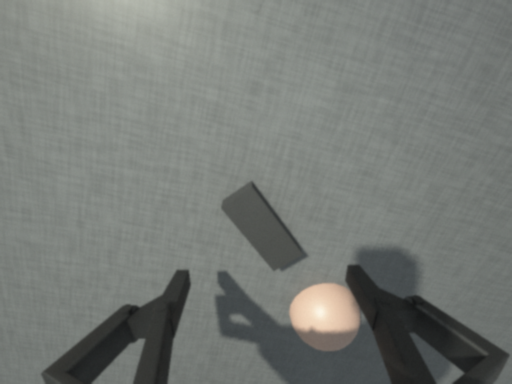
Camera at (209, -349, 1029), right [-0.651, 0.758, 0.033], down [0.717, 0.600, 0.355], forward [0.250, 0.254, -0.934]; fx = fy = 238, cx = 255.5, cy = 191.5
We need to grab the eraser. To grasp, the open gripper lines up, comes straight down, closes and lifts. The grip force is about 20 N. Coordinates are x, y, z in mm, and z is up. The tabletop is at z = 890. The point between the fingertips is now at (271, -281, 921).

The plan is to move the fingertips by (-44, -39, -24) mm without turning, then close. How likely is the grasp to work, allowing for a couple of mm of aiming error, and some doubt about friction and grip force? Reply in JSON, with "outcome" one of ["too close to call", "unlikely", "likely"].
{"outcome": "unlikely"}
